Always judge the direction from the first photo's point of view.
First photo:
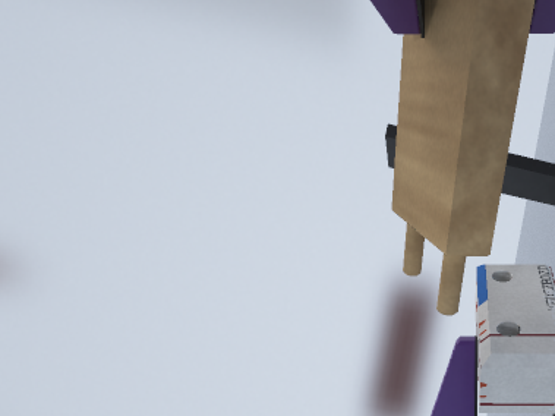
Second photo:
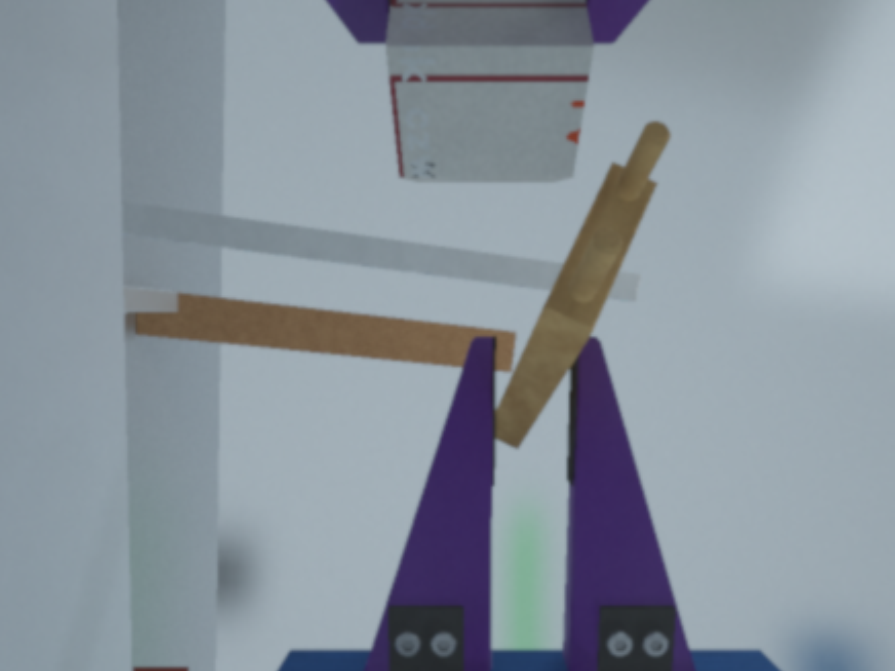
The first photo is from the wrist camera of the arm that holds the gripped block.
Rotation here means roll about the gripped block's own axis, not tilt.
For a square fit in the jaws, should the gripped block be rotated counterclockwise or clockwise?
clockwise
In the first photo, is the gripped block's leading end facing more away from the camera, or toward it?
away
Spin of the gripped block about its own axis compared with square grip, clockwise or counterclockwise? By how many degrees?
counterclockwise, 24.2 degrees
